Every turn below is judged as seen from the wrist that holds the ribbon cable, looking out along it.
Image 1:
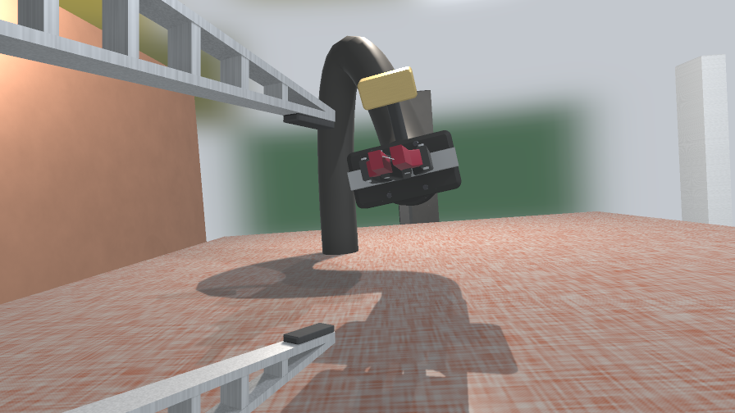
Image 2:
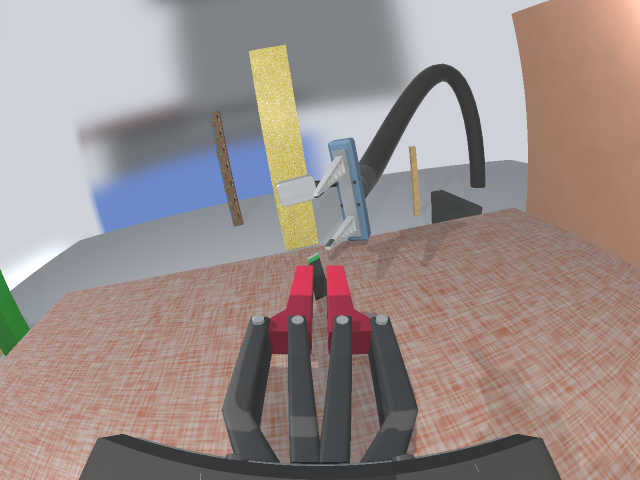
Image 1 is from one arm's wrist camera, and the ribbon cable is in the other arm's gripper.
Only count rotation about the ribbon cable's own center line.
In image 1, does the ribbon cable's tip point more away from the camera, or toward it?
toward
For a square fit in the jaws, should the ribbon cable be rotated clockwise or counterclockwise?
clockwise
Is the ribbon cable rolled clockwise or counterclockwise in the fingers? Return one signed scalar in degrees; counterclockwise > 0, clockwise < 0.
+27.7
